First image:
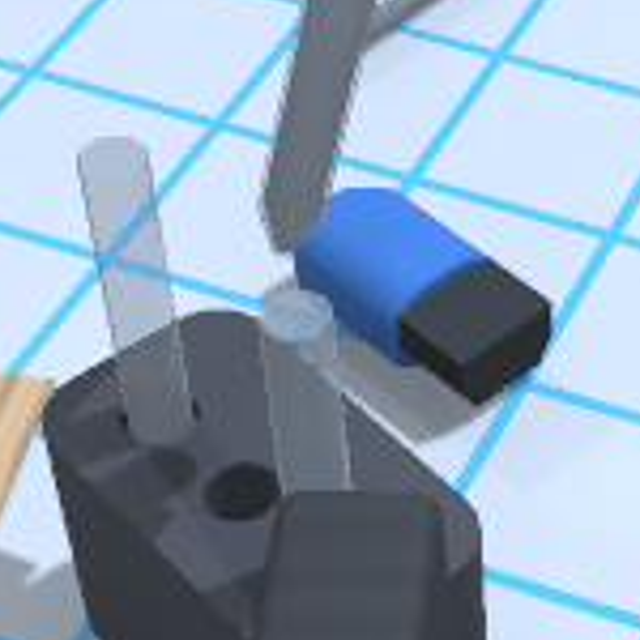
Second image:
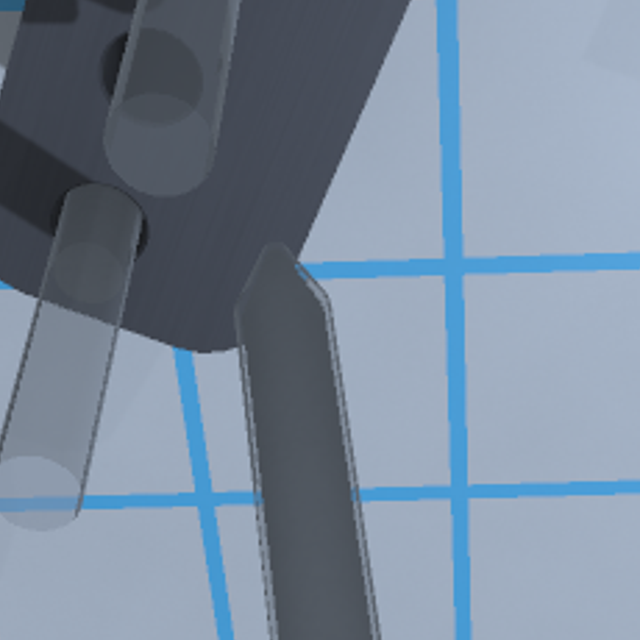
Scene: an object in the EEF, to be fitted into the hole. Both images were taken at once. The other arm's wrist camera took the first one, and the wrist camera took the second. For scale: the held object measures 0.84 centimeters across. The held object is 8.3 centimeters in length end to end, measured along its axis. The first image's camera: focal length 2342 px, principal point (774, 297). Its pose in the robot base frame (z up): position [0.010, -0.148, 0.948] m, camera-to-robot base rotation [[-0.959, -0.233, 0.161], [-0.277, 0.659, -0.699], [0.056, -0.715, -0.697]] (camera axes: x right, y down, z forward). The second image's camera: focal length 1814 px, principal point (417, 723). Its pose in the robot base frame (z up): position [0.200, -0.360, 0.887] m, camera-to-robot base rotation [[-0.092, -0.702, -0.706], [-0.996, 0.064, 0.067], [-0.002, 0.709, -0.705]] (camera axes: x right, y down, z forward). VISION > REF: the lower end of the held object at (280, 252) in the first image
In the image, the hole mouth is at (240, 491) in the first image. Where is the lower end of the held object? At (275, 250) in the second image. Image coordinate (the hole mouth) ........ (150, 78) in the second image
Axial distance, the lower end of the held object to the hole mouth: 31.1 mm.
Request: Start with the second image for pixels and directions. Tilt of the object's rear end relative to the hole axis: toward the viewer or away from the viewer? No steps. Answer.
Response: away
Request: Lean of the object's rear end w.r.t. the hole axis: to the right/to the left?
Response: right
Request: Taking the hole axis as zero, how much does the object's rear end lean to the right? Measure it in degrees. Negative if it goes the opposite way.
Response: 10
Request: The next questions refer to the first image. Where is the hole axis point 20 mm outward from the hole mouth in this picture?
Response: (224, 385)
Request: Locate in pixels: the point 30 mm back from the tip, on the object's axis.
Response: (324, 67)
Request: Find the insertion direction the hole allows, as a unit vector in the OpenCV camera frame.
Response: [-0.06, 0.71, 0.70]
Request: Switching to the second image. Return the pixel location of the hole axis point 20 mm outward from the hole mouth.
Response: (128, 177)
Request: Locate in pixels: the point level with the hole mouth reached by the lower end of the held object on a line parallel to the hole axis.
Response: (292, 87)
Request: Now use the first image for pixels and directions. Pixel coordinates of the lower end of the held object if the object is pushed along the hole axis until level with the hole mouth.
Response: (301, 421)
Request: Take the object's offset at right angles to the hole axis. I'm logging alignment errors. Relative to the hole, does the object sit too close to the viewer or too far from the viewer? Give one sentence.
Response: It sits too far from the viewer.
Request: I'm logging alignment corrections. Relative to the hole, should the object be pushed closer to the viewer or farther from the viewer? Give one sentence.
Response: It should be pushed closer to the viewer.
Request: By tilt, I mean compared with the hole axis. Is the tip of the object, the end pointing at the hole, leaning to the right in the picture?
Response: No
